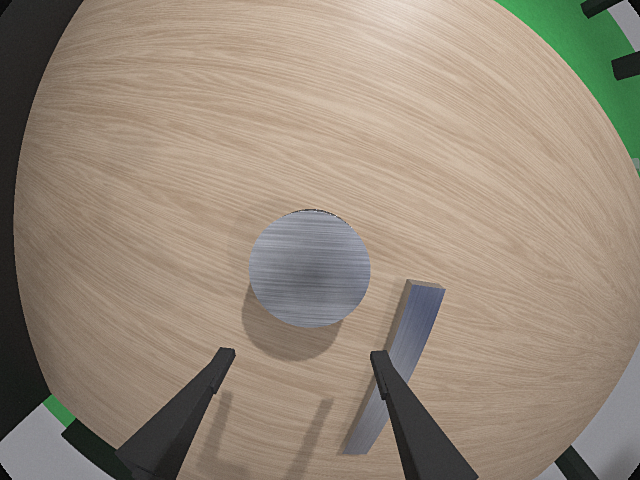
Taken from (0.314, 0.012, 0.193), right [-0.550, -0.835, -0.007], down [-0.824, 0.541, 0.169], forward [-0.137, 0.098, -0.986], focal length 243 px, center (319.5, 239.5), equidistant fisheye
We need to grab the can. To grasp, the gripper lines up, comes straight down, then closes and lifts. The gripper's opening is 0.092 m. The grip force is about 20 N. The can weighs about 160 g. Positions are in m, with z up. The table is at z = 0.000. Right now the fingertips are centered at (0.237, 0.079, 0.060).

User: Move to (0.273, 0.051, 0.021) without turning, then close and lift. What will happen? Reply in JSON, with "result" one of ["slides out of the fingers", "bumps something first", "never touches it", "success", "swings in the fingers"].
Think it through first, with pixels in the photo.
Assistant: Open fingertips: (248, 274) and (369, 274)
Their height above the table: 0.021 m
Way in: clear.
The fingers overlap it by 0.014 m from their tips.
Width at the pads: 0.084 m
Once gripped, the pads press on it about 5° from head-on.
Weight: about 160 g
Center of mass: (310, 266), 0.006 m horizontally from the middle of where it's gripped
The pads can hold that.
Answer: {"result": "success"}

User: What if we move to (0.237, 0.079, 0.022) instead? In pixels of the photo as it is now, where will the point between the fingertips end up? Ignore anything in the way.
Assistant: (304, 328)

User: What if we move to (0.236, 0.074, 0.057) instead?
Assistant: (308, 351)

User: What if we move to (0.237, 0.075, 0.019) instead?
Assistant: (309, 324)

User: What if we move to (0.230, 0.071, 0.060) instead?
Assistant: (316, 358)
